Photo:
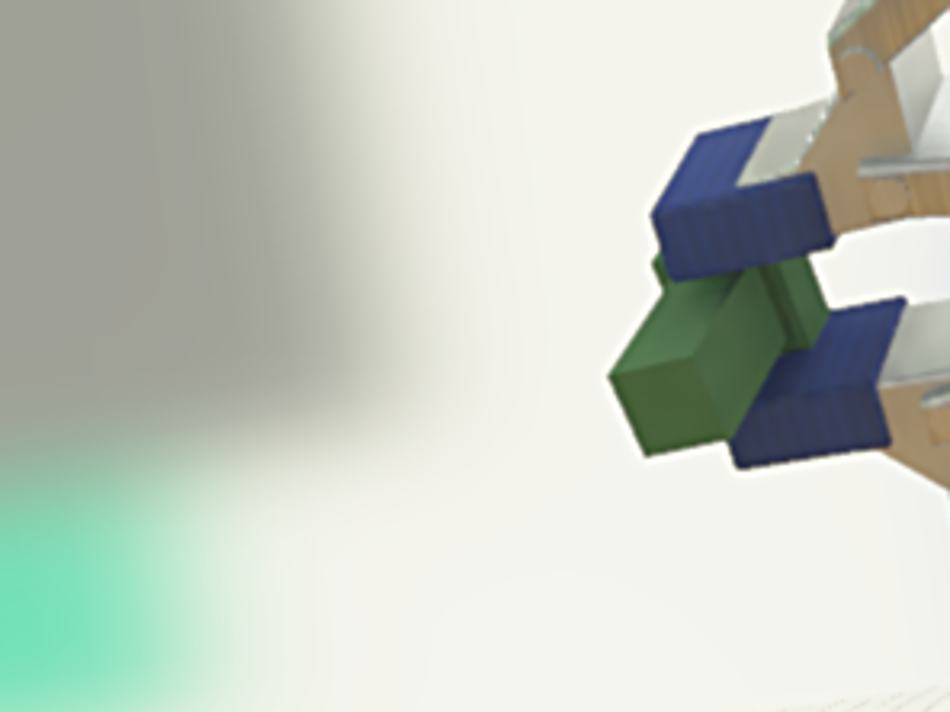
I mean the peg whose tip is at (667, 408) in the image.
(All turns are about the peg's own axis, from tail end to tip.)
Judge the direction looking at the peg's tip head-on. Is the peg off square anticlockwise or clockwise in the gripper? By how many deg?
5 deg anticlockwise
